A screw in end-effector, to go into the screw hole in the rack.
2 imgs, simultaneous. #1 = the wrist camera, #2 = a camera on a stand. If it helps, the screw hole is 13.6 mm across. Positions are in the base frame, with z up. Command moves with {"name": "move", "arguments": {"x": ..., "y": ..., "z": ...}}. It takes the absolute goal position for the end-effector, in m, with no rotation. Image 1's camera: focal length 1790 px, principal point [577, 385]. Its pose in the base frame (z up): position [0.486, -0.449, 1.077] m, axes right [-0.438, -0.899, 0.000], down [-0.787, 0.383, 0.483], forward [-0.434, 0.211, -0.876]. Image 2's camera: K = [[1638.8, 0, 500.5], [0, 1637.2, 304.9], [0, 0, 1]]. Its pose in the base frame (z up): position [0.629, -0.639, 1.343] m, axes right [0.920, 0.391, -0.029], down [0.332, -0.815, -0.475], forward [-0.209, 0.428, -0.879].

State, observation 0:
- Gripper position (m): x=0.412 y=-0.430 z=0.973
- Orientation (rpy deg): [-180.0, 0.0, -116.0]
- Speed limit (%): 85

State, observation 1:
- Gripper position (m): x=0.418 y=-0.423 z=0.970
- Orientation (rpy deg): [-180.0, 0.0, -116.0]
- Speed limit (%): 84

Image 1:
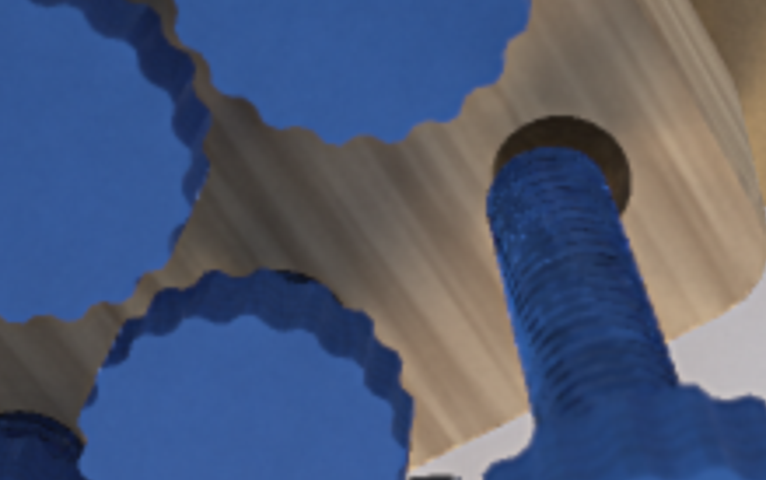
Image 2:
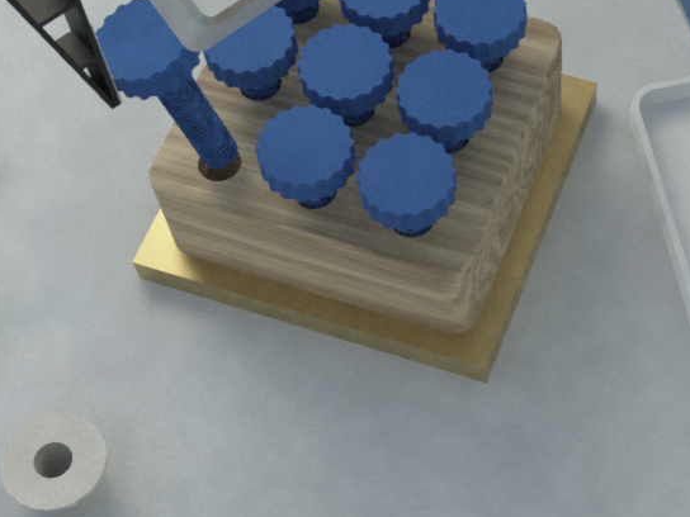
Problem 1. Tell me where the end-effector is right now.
x=0.418 y=-0.423 z=0.970
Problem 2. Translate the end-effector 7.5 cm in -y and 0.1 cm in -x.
{"name": "move", "arguments": {"x": 0.417, "y": -0.498, "z": 0.970}}
